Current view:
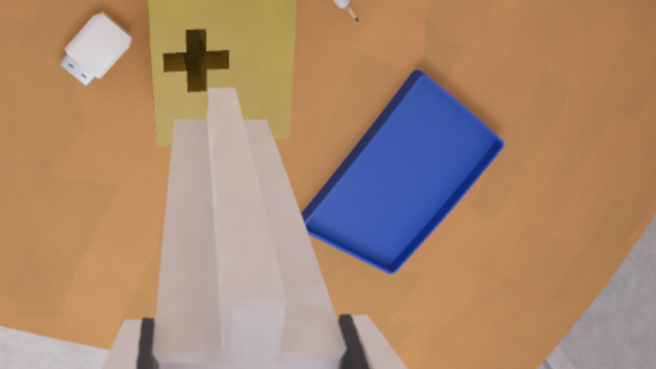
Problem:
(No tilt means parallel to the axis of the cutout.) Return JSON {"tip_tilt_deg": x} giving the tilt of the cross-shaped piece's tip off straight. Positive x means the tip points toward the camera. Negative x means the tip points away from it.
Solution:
{"tip_tilt_deg": -7}
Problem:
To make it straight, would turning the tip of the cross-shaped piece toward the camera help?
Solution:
Yes
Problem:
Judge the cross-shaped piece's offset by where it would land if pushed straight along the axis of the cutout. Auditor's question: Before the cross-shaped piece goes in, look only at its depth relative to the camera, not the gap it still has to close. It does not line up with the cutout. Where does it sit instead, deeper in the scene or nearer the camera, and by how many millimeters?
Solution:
Nearer the camera, 1.9 mm
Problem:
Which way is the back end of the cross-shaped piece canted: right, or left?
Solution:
It's canted left.
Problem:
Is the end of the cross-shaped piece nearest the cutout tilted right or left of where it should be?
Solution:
right
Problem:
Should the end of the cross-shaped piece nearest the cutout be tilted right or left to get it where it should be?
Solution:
left
